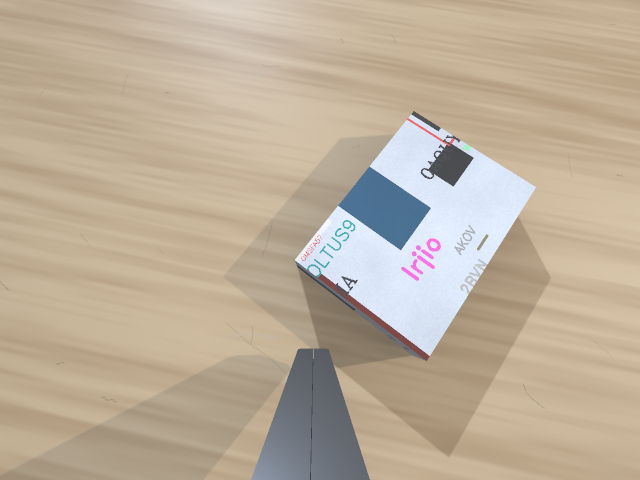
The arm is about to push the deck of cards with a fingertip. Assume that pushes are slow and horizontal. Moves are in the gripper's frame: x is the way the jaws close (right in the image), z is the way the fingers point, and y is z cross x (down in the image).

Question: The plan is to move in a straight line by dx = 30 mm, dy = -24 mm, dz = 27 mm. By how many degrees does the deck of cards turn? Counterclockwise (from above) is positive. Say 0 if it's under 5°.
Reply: 0

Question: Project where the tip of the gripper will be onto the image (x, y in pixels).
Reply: [388, 260]

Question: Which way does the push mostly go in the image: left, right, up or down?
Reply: up

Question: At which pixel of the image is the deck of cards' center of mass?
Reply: [413, 228]

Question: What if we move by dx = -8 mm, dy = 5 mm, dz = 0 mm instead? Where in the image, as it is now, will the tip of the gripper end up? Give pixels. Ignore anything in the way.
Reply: [292, 363]
